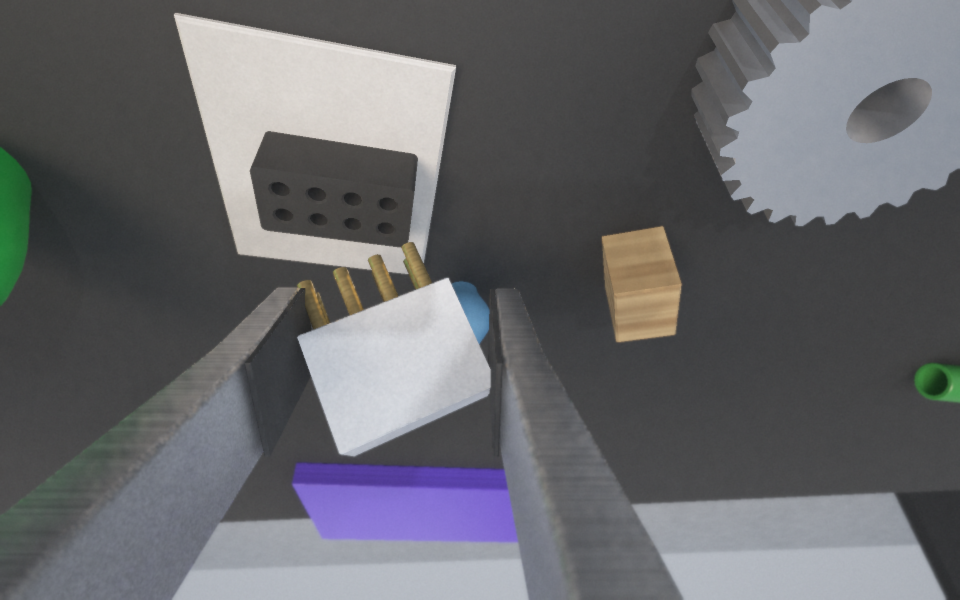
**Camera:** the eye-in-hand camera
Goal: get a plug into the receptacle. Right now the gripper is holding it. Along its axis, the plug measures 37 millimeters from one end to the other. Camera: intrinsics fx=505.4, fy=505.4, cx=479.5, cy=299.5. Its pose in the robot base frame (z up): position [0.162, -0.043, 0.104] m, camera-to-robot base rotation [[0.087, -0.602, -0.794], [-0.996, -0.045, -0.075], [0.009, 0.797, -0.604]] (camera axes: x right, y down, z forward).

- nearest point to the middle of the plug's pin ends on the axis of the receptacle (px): (325, 251)
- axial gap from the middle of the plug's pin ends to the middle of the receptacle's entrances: 13.0 mm
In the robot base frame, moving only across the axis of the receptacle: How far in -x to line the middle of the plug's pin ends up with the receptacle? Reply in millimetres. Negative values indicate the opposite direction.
-5.9
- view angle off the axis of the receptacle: 45°
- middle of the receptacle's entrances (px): (335, 211)
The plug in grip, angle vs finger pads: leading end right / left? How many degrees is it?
24° left
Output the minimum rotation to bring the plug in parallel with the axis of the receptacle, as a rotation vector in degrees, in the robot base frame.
[-26, 18, 0]
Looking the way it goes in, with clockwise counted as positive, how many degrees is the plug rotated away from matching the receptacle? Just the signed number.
-10
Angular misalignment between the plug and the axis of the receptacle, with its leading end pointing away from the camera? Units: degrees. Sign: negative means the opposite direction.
-12
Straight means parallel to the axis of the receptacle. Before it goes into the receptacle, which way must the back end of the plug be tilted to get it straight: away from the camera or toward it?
The back end must be tilted 12° toward the camera.
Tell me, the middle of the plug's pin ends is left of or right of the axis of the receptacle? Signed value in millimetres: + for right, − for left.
8.1
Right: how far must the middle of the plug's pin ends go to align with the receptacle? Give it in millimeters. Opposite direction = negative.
-8.1
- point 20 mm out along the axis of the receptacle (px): (319, 276)
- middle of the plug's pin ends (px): (359, 270)
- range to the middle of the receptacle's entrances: 12.5 cm
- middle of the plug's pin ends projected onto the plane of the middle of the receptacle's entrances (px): (366, 230)
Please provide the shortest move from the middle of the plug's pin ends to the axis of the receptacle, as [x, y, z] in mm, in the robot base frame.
[5.9, 6.8, 0.0]
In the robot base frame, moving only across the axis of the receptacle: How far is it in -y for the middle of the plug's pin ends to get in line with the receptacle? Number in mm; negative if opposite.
-6.8
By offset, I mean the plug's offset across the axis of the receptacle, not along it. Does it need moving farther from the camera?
No.
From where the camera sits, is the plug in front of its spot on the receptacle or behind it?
behind
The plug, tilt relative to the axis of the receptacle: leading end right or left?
left
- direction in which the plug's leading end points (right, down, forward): [-0.41, -0.87, 0.25]
